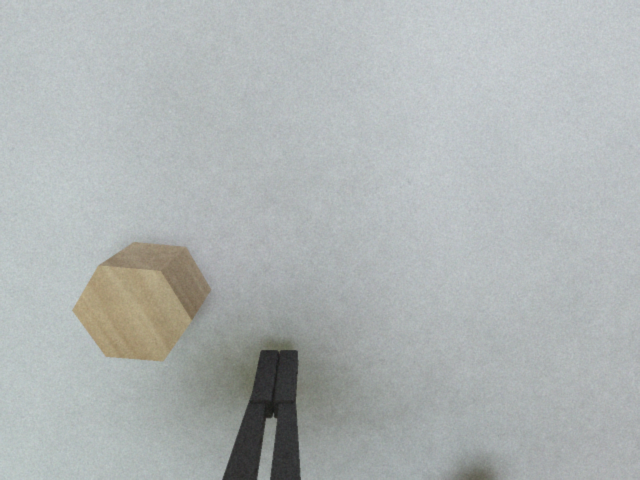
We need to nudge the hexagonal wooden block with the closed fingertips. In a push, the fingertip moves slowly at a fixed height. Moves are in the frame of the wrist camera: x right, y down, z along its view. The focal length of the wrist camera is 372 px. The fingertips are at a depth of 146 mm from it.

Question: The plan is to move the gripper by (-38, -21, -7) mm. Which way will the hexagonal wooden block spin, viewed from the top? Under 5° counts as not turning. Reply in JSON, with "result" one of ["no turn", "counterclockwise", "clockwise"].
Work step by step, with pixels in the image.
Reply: The push goes from (279, 357) to (175, 306).
In the image, it goes mostly left.
The center of mass is at (148, 299). Projected to the push's height, it's at (151, 295).
The push's line passes through the center of mass.
Pushing left, through the center of mass, slides it with almost no turn.
Answer: {"result": "no turn"}

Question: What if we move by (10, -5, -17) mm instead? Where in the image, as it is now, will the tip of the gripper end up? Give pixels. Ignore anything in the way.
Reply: (303, 359)

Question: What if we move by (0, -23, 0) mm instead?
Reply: (279, 298)
